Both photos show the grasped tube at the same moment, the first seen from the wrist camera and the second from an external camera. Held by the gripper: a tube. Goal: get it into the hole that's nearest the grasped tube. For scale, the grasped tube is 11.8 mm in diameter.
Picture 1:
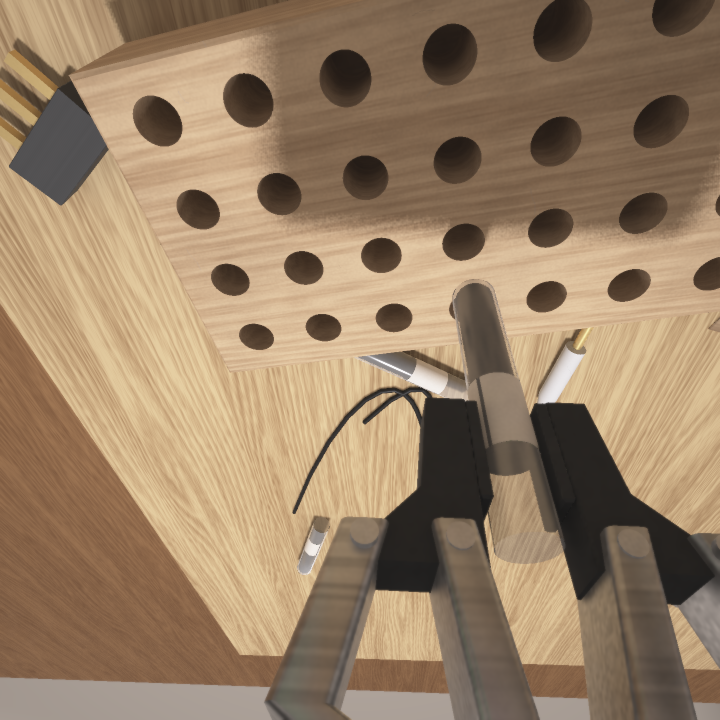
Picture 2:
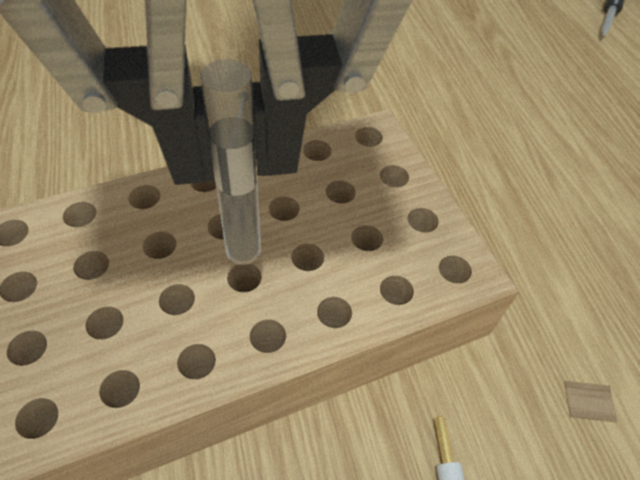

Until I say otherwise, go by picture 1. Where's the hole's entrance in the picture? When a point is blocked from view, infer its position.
[463, 242]

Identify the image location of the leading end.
[472, 294]

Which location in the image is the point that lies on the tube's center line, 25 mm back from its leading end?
[486, 355]

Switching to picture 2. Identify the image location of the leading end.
[243, 251]

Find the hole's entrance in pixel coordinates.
[244, 277]

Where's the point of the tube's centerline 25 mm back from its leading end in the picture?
[239, 205]

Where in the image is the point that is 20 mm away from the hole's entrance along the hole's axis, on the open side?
[241, 247]

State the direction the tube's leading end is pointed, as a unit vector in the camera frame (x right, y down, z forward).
[-0.06, 0.58, 0.81]

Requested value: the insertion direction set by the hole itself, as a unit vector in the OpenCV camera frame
[-0.06, 0.58, 0.81]

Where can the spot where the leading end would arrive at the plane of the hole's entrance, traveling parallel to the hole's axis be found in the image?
[247, 285]

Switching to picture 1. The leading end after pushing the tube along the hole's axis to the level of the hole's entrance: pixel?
[463, 252]

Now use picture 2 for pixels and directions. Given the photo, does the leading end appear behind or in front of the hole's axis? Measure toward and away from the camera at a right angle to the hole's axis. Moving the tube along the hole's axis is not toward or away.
in front
